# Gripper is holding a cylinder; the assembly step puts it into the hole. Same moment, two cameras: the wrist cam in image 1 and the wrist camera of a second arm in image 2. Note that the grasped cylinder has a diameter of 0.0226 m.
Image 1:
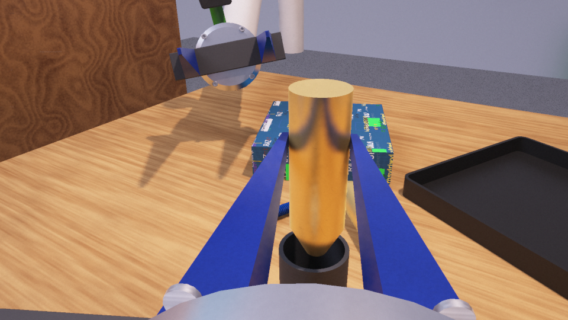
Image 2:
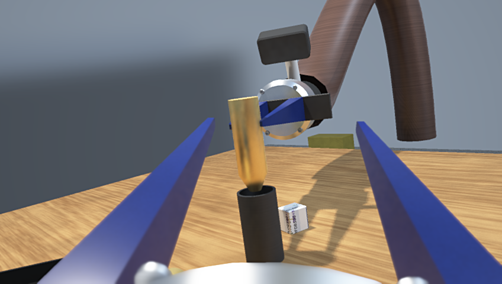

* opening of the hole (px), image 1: (313, 247)
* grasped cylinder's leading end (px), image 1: (316, 249)
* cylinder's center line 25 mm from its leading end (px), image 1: (317, 199)
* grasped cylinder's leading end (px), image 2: (255, 190)
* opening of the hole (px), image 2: (256, 190)
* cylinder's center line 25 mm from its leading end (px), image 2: (251, 158)
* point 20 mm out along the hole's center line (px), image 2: (252, 165)
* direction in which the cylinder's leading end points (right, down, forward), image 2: [0.13, 0.98, 0.14]
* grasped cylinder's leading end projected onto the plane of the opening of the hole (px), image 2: (255, 190)
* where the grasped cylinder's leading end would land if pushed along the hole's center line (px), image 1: (316, 249)
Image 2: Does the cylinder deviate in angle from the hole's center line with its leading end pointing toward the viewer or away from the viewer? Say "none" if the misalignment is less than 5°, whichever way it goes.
none
